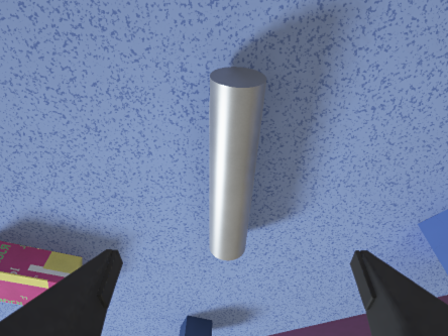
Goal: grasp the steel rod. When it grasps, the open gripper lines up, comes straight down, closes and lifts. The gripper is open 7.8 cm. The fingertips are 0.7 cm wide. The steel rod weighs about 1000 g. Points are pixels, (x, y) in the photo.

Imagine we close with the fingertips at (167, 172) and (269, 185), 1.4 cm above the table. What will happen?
It's held firmly, and lifts cleanly.
